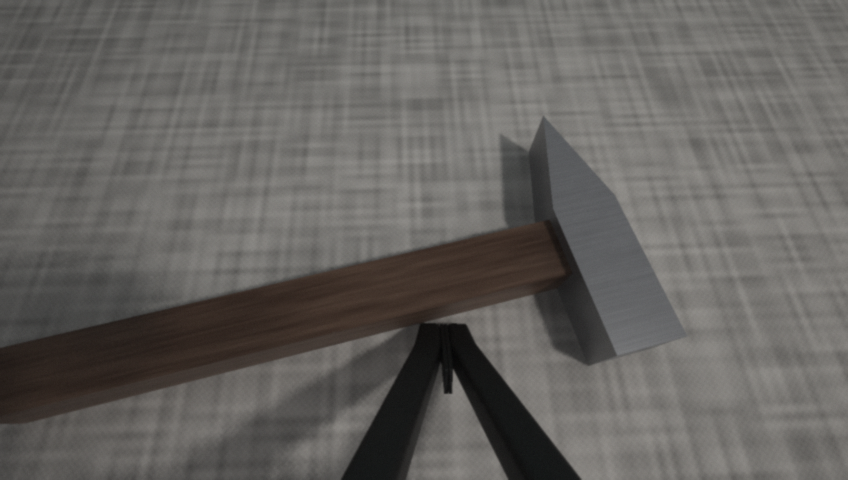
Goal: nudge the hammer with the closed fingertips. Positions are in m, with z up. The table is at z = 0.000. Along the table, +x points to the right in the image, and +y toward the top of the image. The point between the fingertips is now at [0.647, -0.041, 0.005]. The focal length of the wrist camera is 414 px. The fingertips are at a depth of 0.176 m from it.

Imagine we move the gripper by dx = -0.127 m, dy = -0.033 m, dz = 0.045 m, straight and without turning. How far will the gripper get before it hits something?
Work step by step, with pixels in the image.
Path of the gripper's tip: [443, 333] to [18, 414]
Height above the table: 0.005 m to 0.050 m
Nothing is in the way.
Answer: All the way

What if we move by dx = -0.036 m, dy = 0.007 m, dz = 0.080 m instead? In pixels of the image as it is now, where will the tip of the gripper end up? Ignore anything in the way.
[316, 241]
